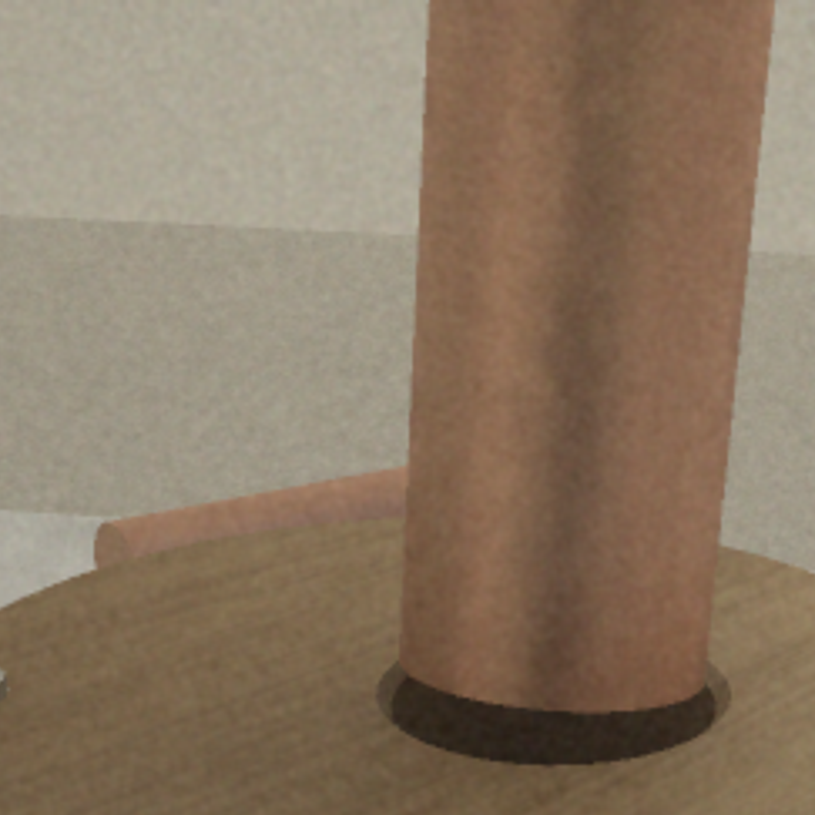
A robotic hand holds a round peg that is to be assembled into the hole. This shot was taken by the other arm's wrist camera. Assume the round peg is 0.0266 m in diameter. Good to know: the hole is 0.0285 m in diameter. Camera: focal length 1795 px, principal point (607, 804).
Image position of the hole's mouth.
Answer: (554, 688)
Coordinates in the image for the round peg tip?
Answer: (552, 667)
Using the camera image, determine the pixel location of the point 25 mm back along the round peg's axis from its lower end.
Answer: (574, 373)
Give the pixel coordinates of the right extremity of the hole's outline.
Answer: (716, 689)
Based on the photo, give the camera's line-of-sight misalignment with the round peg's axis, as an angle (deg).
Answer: 75°
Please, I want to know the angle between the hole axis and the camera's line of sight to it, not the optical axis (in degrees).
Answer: 67°
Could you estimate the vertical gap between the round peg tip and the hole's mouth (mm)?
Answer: 2.0 mm
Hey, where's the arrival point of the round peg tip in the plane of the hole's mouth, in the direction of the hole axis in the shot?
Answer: (552, 688)
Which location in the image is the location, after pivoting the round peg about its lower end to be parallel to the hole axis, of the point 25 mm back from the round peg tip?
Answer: (553, 379)
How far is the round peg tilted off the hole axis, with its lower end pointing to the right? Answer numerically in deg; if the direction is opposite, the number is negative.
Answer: -4
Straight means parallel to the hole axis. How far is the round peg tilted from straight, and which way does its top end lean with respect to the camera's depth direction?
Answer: 7 degrees, top end away from the camera
